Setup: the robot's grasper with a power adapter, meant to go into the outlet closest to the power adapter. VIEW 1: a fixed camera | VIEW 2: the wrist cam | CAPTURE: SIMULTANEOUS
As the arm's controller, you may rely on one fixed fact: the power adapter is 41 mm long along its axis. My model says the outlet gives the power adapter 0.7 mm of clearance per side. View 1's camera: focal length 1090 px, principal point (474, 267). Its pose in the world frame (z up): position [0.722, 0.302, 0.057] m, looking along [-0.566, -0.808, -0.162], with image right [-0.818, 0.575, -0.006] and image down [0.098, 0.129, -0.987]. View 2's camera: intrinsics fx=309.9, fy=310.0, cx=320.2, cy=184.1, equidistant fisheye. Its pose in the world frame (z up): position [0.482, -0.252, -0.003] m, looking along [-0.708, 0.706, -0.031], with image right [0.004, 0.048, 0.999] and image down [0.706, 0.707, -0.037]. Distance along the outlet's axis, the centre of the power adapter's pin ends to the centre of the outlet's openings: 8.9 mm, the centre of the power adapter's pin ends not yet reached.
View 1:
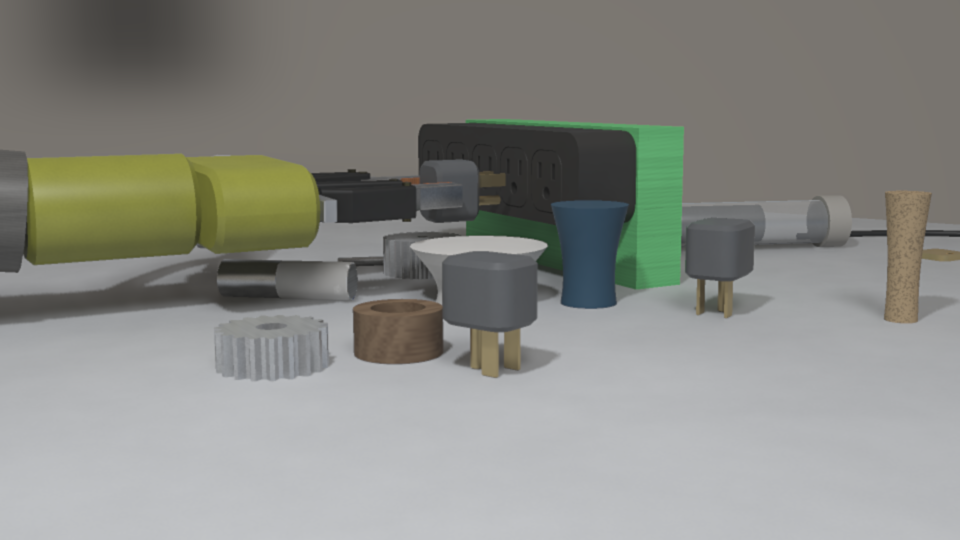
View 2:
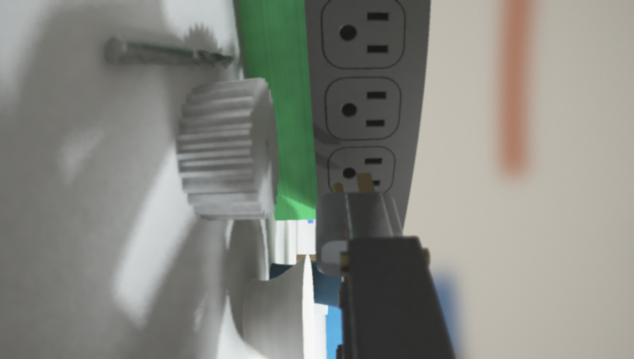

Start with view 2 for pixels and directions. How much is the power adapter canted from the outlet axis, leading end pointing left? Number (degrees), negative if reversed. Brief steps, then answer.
Leading end at (351, 185)
10 mm back along its center line: (352, 200)
If it were straight, that would be at (352, 200)
The difference has a component of 0.1 px right
At about 2.4 px/mm, that's 0.1 / 2.4 = 0.0 mm
Its back end leans asin(0.0 / 10) = 0° that way
Final answer: 0
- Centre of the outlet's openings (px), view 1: (513, 177)
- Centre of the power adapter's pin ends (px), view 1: (499, 188)
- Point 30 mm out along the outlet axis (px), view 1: (462, 179)
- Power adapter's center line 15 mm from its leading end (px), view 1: (473, 189)
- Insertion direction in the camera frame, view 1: [0.88, -0.08, 0.47]
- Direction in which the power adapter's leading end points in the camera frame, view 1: [0.88, -0.08, 0.46]
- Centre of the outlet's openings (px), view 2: (361, 173)
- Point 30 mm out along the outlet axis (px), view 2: (369, 218)
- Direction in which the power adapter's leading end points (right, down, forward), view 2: [0.00, -0.61, 0.79]
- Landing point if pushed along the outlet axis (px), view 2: (349, 173)
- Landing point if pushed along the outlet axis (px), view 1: (513, 187)
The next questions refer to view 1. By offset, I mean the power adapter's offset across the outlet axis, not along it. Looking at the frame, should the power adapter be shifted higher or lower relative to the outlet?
Higher
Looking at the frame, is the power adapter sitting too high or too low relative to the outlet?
Too low
